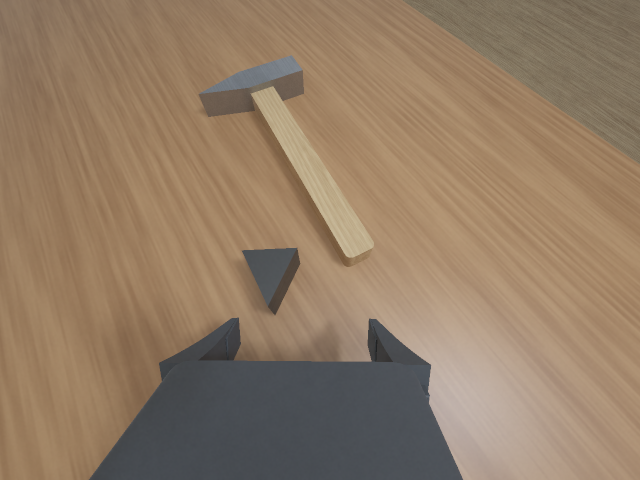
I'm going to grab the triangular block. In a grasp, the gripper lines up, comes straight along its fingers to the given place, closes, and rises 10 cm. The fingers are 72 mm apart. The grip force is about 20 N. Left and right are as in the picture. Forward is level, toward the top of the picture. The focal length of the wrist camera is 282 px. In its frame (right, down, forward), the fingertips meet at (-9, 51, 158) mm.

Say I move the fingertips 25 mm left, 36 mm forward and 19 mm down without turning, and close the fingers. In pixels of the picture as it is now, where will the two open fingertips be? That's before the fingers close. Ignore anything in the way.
(217, 279) and (323, 279)

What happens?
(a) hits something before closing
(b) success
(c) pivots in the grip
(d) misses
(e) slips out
b
